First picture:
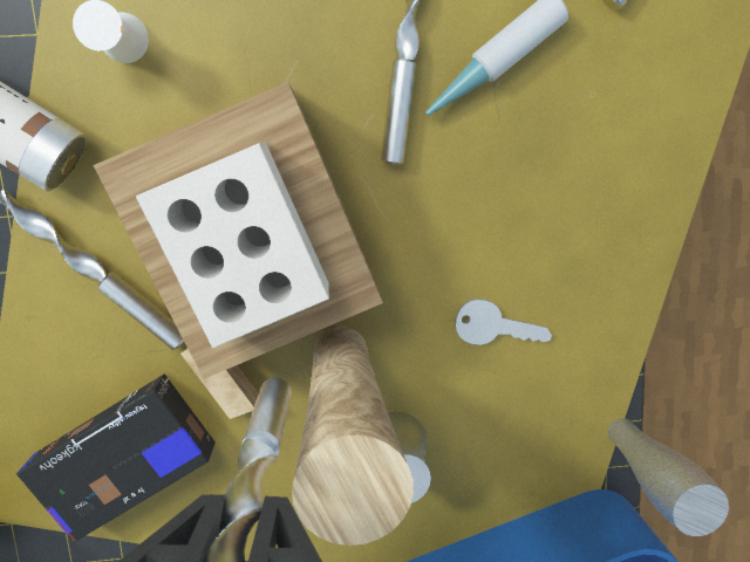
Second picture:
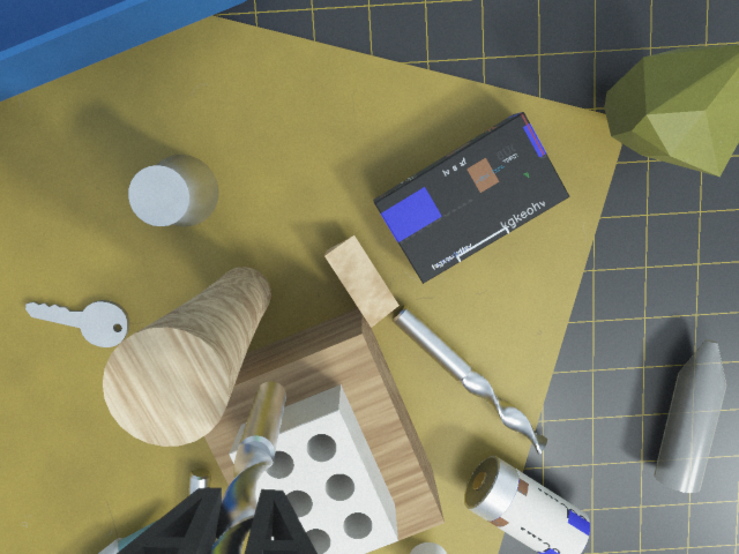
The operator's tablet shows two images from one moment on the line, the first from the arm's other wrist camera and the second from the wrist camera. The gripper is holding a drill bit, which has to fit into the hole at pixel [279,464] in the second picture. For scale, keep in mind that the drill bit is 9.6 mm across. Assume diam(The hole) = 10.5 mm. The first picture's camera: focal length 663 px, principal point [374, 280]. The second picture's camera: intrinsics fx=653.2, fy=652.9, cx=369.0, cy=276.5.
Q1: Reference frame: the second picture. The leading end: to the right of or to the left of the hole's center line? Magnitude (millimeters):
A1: Left, 9 mm
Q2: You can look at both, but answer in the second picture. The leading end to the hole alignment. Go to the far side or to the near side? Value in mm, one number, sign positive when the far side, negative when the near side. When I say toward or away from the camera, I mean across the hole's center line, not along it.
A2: 29
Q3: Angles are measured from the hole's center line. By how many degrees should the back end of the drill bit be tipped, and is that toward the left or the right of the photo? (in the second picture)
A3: 2°, toward the left.
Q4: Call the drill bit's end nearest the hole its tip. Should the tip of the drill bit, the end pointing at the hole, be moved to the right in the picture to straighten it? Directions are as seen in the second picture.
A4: Yes
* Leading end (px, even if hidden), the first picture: [275, 391]
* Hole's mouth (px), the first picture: [275, 287]
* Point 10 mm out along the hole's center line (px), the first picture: [273, 295]
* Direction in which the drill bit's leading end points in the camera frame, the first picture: [-0.05, -0.20, 0.98]
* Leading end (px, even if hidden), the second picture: [271, 394]
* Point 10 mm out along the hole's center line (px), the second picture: [275, 479]
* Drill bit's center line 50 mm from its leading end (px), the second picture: [250, 472]
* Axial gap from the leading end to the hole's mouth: 12 mm
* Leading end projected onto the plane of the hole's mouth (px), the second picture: [276, 381]
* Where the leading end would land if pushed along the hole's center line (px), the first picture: [278, 376]
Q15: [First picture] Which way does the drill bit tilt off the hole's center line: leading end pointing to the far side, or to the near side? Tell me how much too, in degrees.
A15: 0 deg
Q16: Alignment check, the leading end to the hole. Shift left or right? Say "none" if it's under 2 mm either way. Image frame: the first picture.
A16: Left
